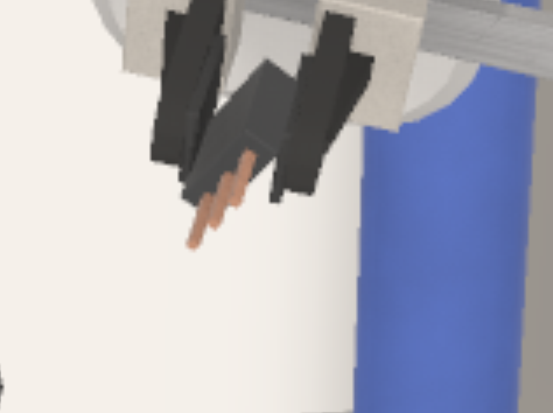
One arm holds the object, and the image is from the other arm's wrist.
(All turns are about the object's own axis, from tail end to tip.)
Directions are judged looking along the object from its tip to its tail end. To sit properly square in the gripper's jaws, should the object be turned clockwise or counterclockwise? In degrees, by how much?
Counterclockwise, 28°
